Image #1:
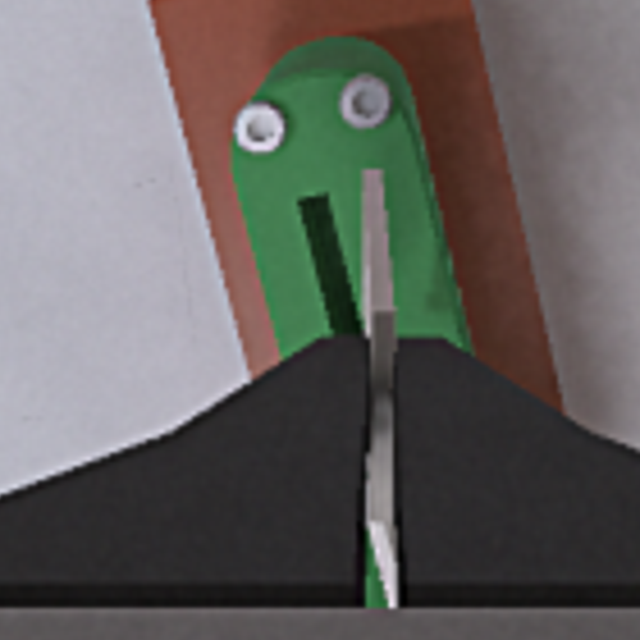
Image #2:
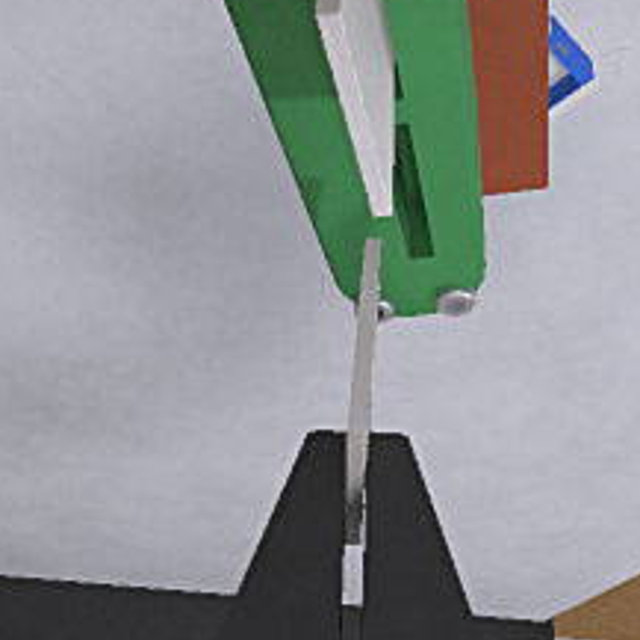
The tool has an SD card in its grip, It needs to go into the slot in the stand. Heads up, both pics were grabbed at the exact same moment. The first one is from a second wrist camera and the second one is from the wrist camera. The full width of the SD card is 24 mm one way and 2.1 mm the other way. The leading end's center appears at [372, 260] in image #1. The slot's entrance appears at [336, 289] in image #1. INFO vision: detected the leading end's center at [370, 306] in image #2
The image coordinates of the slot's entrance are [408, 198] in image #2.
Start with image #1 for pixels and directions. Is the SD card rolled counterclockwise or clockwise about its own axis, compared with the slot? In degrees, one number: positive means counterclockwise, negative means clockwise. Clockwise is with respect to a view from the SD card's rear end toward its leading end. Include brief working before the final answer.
Across its leading end, its midline runs from [363, 260] to [380, 259]
Matched to the slot, that would run from [363, 262] to [380, 258]
So it's rolled about 14° clockwise
=> -14
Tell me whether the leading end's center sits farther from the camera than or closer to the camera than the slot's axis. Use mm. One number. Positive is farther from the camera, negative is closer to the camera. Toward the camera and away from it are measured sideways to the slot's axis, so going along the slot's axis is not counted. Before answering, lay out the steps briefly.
Image #1: leading end at [372, 260], slot at [336, 289]
Image #2: leading end at [370, 306], slot at [408, 198]
Let g be the gap along the axis, d the offset away from image #1's camera, and s the offset to the right in image #1
s ≈ 4.2 mm
In image #1 it looks -3.9 mm out along the axis: 0.32 g + 0.95 d - 0.04 s = -3.9
In image #2 it looks 14.6 mm out along the axis: 0.72 g - 0.68 d - 0.11 s = 14.6
Solving: g = 13.1 mm, d = -8.3 mm
=> -8.3
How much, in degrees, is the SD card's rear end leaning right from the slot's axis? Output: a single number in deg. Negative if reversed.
3
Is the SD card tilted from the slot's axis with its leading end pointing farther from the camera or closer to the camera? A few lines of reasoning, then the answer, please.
Leading end at [372, 260]
30 mm back along its center line: [381, 409]
If it were straight, that would be at [369, 353]
The difference has a component of 57.2 px farther from the camera
At about 9.91 px/mm, that's 57.2 / 9.91 = 5.8 mm
Its rear end leans asin(5.8 / 30) = 11° that way, so its leading end points closer to the camera
=> closer
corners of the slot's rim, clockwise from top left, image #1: [296, 199], [327, 192], [374, 376], [344, 383]
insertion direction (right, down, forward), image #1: [0.00, -0.16, 0.99]
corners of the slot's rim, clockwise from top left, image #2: [376, 127], [408, 122], [435, 256], [409, 259]
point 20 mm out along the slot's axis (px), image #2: [408, 316]
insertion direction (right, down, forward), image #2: [0.02, -0.89, 0.45]
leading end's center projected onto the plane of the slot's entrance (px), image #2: [372, 235]
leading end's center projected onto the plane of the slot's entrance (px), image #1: [373, 230]
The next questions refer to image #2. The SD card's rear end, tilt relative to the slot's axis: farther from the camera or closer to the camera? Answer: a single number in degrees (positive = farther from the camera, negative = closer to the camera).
-11
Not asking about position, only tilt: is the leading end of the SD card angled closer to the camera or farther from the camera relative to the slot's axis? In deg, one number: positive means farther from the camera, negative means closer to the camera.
11
